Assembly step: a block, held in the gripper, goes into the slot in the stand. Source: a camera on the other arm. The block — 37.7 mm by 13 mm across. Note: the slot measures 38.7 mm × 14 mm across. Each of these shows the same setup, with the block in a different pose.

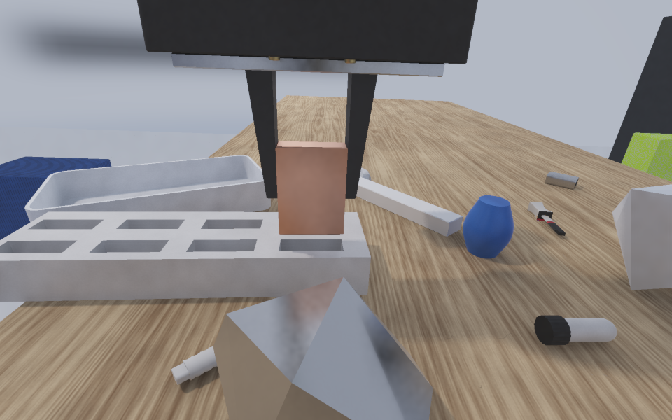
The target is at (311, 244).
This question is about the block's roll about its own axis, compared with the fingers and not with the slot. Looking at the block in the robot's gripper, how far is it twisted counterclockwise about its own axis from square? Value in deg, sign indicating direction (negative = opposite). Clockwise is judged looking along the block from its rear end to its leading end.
0.0

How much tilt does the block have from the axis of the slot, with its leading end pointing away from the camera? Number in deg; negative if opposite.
0.0

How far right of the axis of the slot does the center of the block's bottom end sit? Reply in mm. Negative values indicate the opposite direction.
0.0

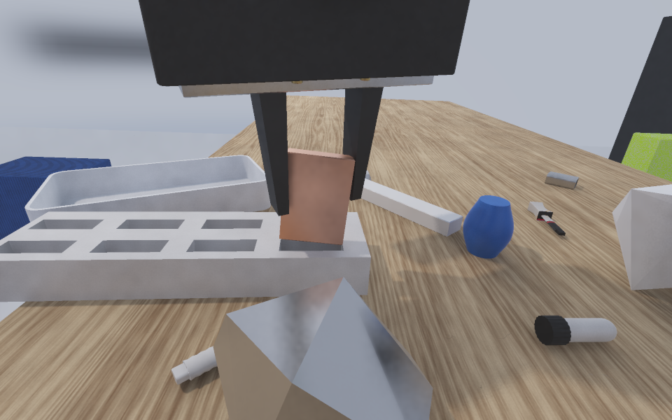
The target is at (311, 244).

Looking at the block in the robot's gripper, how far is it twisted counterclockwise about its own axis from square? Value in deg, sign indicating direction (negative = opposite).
-25.0

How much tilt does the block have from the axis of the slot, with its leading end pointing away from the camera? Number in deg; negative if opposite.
-4.0

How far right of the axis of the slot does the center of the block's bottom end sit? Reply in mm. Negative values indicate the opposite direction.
0.0

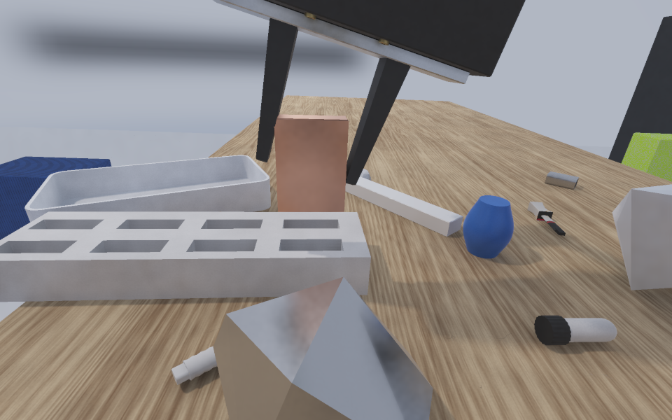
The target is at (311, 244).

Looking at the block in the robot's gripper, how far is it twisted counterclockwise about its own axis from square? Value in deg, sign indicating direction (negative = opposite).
0.1

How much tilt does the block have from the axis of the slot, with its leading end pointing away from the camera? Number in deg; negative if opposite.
0.1

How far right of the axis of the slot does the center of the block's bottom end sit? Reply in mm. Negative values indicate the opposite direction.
-0.2

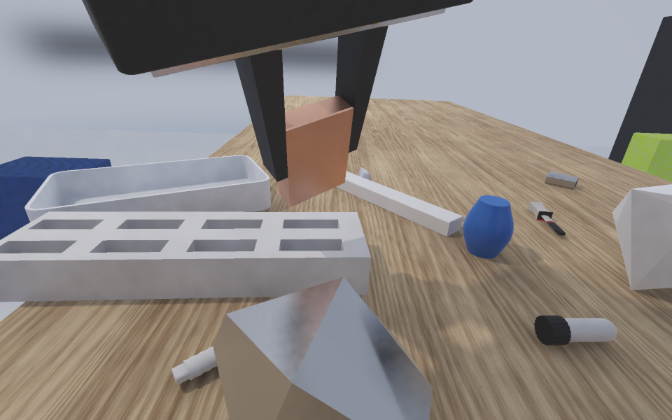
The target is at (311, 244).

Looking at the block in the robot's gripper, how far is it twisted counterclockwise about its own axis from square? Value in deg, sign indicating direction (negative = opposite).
0.0

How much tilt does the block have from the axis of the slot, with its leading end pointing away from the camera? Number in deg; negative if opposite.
24.8

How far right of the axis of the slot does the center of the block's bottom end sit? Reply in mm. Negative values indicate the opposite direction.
0.5

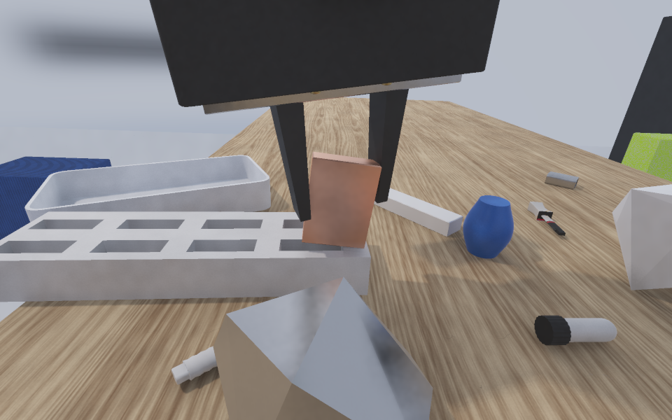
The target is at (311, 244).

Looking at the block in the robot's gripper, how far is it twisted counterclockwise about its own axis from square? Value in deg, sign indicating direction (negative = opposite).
-17.9

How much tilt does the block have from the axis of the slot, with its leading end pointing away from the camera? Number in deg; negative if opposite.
-0.7

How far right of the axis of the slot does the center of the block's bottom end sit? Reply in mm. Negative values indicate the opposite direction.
13.0

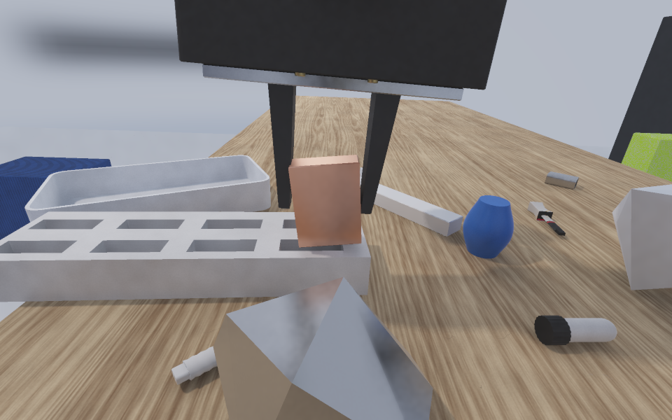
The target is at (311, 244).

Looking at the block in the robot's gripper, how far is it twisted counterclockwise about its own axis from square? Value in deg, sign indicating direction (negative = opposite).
0.5

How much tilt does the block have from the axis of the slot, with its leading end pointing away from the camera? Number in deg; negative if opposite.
4.2

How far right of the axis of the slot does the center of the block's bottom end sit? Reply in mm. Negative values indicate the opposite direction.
11.5

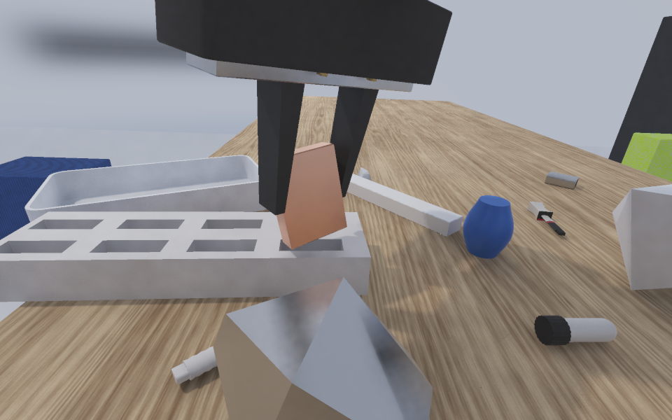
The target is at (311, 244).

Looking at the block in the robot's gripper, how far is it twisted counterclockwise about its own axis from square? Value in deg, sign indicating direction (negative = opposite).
-16.0

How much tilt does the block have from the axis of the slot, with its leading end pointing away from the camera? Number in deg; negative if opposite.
-3.6

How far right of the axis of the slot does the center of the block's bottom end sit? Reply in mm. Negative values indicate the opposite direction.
2.5

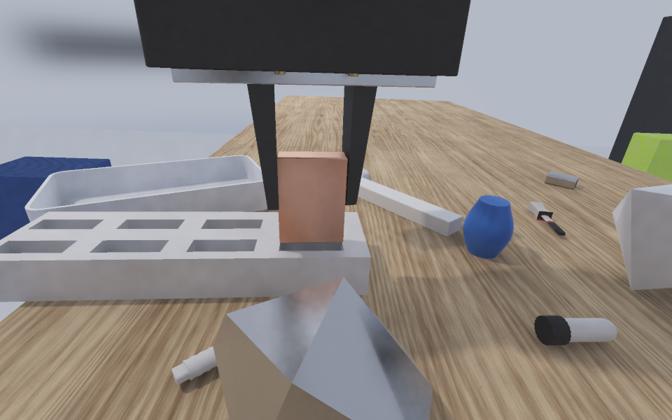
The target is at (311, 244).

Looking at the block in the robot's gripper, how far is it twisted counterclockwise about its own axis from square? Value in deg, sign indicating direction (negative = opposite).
-8.1

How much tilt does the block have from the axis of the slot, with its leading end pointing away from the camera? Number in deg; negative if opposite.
0.0

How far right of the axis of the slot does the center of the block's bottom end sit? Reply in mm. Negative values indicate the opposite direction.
0.0
